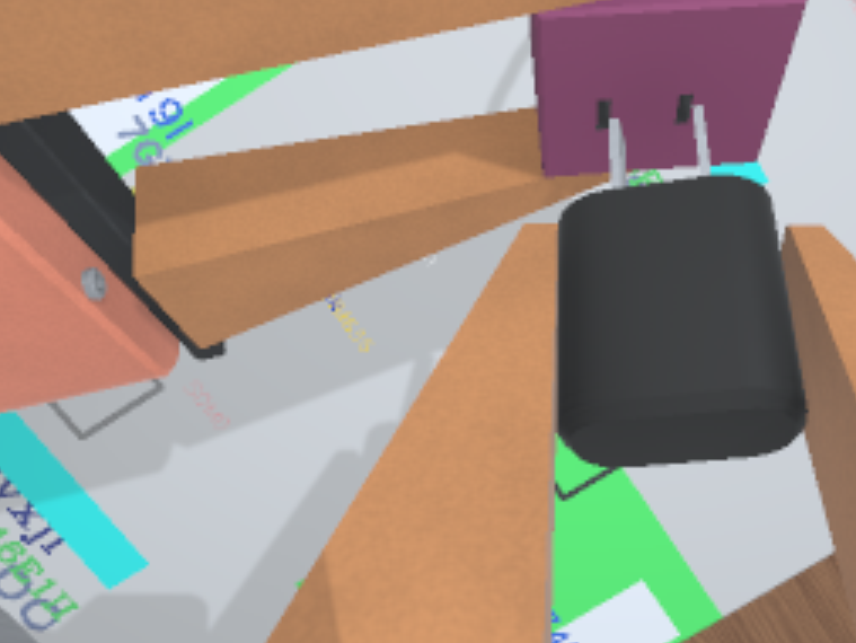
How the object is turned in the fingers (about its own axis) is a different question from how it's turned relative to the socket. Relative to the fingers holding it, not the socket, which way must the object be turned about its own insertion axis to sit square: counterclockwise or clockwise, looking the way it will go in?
Clockwise
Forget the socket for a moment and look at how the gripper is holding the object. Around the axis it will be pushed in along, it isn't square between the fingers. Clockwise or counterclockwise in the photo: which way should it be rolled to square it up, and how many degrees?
clockwise, 12.5 degrees
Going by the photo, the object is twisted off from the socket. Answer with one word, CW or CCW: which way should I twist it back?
CW
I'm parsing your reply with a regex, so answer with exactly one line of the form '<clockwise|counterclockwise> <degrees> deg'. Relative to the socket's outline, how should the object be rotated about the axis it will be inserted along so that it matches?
clockwise 12.5 deg
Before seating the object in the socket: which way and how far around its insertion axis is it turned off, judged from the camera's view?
counterclockwise 12.5°
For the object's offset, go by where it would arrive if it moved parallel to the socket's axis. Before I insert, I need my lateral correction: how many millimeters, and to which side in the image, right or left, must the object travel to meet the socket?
1.8 mm, left
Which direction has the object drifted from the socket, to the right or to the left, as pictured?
It has drifted to the right.
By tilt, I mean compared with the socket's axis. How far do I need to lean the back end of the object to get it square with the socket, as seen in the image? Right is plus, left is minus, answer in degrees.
4.4°
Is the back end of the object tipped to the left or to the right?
left
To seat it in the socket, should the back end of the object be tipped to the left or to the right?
right
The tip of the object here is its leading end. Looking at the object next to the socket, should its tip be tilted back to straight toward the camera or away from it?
Its tip should be tilted back toward the camera.
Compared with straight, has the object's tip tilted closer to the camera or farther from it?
Farther from the camera.
